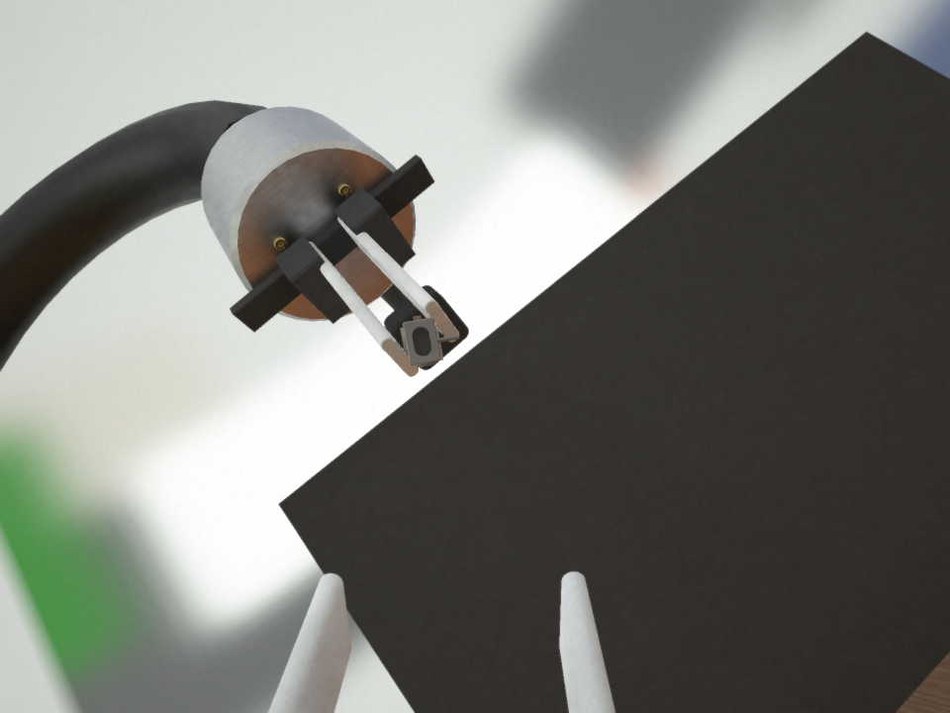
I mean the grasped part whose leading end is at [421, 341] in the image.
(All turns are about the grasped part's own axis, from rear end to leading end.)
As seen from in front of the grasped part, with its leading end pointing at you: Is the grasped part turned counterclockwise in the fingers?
no
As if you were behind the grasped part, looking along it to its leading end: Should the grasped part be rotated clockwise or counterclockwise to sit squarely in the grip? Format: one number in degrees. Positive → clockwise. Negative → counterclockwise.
+30.5
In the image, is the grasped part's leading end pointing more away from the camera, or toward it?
toward
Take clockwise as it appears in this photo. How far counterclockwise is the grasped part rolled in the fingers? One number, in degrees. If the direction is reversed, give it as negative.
-30.5
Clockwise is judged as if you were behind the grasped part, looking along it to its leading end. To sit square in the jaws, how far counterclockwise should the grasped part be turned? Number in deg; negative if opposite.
-30.5
